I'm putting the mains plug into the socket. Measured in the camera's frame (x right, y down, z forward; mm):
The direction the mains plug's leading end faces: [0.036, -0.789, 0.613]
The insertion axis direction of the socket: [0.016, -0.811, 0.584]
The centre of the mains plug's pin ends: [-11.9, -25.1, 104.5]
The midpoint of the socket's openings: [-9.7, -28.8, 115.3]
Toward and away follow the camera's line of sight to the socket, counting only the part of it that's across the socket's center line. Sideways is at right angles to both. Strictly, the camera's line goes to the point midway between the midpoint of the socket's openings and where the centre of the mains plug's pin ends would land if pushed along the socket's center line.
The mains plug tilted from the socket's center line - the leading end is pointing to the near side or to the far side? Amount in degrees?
far side, 2 degrees
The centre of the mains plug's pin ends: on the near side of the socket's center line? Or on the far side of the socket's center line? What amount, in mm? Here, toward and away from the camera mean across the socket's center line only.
near side, 6 mm
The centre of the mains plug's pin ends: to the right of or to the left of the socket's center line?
left
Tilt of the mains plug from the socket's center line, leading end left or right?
right
